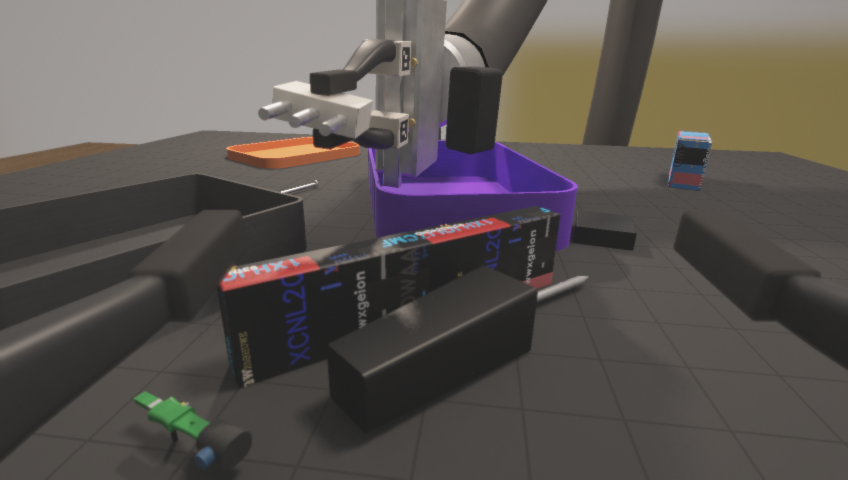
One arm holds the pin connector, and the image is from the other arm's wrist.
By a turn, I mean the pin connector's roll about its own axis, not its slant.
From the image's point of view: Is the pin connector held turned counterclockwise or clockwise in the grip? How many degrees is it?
Clockwise, 9.5 degrees
